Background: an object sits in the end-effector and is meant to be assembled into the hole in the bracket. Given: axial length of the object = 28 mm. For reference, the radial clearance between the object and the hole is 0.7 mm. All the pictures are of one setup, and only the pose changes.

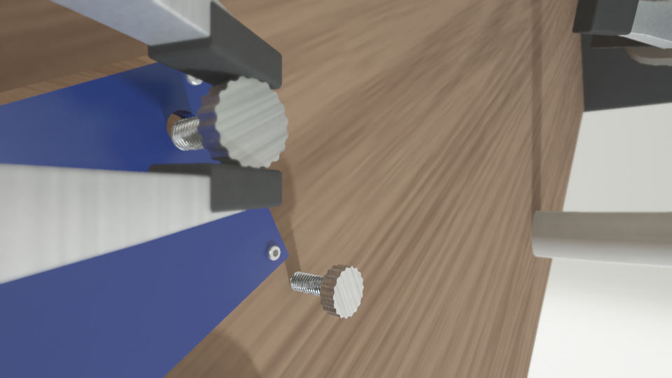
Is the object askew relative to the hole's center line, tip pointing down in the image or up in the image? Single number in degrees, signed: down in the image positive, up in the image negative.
0
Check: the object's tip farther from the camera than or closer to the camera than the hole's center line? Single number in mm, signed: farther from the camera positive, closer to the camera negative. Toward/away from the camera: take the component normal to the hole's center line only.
-0.6

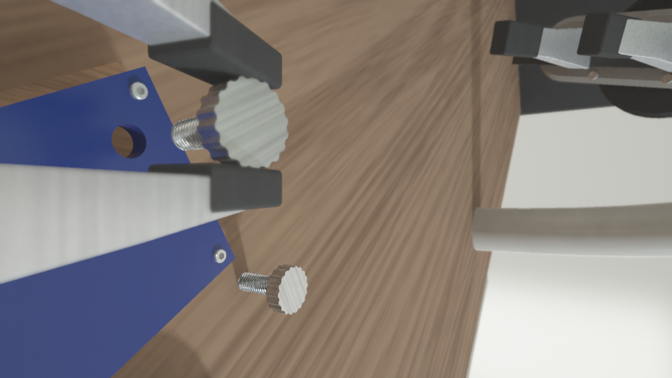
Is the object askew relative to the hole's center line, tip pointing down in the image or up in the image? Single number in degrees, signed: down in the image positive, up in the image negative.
1
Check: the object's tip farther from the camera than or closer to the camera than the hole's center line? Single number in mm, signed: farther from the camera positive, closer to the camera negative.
4.6

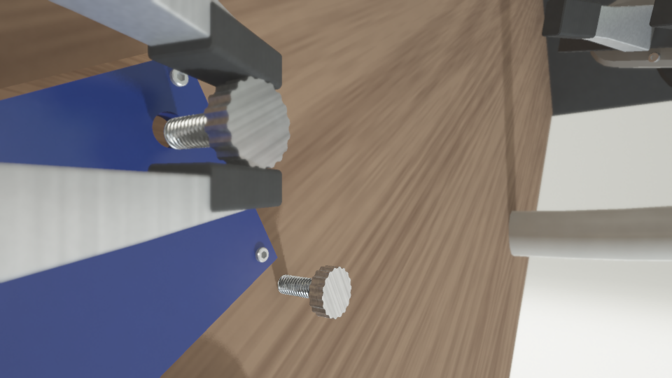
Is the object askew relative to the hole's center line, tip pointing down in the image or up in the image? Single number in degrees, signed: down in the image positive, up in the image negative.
-3
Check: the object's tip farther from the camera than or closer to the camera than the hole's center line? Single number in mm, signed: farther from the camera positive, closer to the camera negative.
-0.6

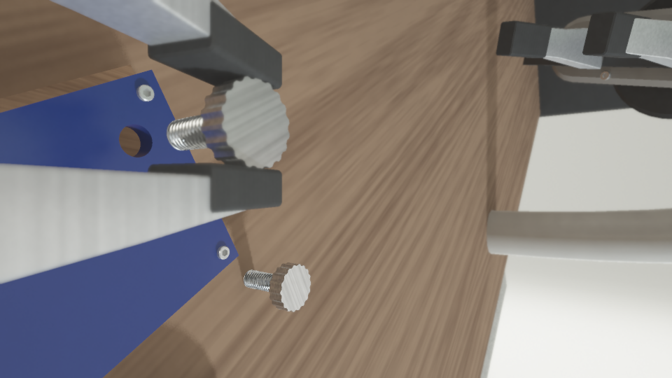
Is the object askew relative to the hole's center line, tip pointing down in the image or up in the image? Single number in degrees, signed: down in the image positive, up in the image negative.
0
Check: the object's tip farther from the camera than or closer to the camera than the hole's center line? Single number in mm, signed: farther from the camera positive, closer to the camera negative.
0.2

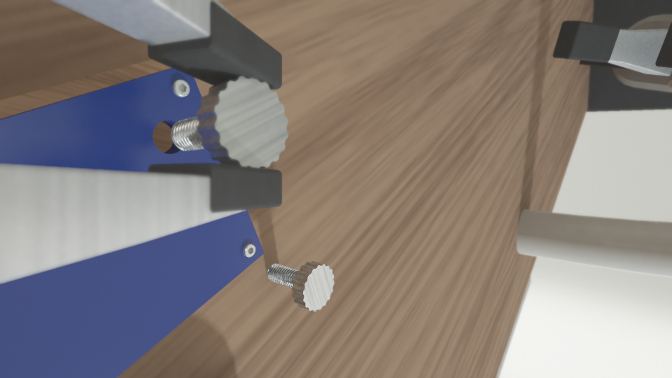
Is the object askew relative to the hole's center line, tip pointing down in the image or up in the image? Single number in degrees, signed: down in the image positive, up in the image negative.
5
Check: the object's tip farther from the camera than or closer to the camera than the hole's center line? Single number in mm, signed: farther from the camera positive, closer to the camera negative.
-1.7

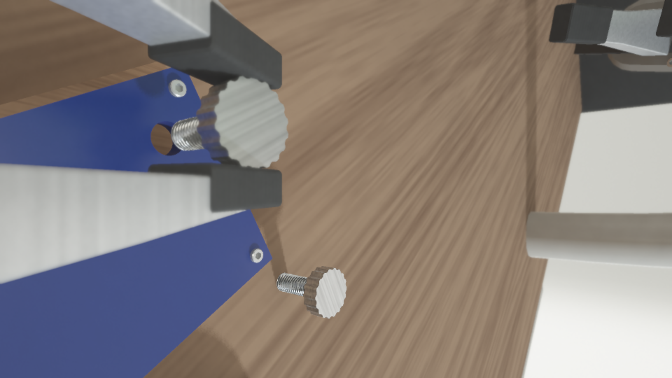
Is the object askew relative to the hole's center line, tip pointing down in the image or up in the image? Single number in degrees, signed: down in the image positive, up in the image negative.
0
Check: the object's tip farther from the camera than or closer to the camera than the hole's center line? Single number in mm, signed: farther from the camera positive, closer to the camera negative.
0.0

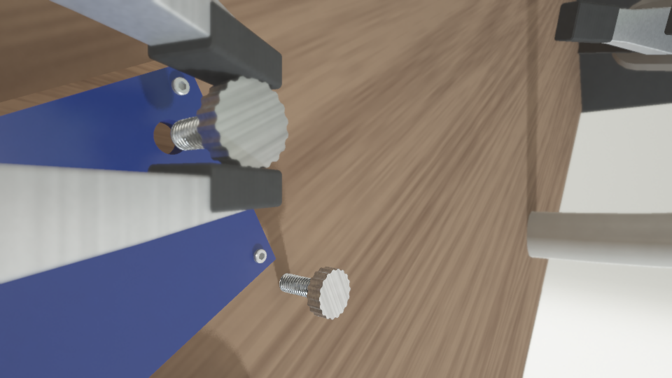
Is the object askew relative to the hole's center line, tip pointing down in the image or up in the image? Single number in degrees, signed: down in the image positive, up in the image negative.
0
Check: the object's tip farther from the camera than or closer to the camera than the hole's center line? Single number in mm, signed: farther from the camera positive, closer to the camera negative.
0.2

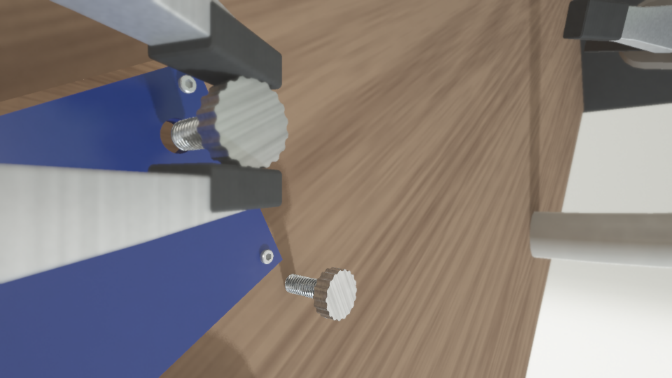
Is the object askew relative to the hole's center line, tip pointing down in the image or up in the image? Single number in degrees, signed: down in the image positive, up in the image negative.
0
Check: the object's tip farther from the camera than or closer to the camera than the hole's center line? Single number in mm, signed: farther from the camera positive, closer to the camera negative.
-0.1
